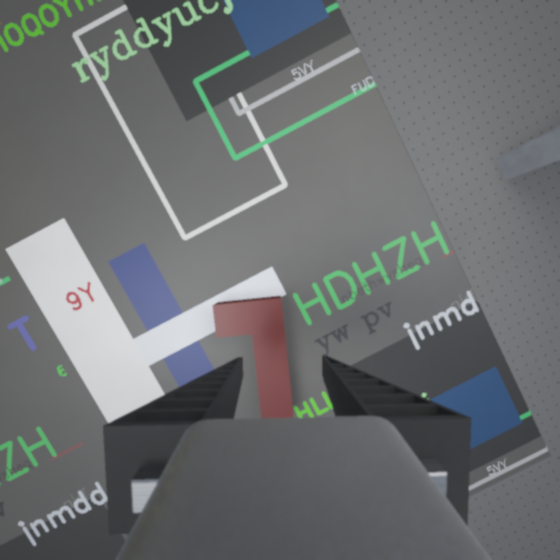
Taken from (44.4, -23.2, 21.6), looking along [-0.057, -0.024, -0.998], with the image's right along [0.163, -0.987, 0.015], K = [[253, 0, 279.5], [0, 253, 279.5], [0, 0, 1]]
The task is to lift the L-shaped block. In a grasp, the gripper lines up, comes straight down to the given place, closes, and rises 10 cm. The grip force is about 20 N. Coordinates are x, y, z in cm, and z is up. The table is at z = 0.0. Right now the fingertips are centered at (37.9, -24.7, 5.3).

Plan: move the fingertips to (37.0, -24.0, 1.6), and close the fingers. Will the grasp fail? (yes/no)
no

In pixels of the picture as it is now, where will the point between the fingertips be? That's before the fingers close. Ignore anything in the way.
(272, 356)

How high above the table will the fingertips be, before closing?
1.6 cm

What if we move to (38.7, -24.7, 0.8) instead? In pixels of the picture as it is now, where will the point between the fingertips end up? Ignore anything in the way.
(282, 335)

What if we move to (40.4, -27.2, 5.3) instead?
(327, 334)

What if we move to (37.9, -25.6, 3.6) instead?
(295, 358)

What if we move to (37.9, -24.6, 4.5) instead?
(281, 361)
